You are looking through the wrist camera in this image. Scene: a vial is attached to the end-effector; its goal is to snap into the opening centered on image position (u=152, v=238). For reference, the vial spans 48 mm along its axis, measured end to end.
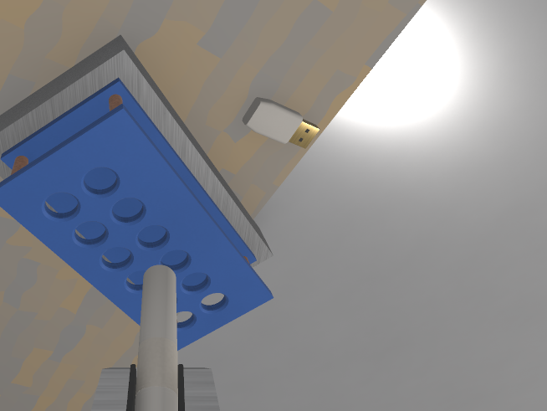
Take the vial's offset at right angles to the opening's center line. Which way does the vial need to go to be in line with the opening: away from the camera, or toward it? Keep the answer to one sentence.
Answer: It needs to go away from the camera.
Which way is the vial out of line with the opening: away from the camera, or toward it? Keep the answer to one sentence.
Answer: It is out of line toward the camera.
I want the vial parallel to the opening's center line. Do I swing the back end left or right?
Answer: Right
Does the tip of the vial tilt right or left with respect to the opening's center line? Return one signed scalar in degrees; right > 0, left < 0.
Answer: 9
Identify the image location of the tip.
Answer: (159, 275)
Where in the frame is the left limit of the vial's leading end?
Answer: (145, 276)
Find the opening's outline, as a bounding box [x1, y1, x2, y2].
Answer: [137, 226, 167, 249]
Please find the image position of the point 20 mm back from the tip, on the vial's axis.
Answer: (158, 334)
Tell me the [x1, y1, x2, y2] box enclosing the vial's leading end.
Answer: [145, 264, 174, 285]
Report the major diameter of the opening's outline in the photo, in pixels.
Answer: 30
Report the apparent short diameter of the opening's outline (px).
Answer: 22
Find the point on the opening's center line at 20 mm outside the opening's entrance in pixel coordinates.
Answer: (160, 281)
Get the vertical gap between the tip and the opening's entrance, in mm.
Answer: 24.4
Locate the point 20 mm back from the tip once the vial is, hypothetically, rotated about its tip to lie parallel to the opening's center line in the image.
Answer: (170, 332)
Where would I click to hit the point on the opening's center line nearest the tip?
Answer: (162, 292)
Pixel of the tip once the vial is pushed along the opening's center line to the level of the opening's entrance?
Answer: (150, 222)
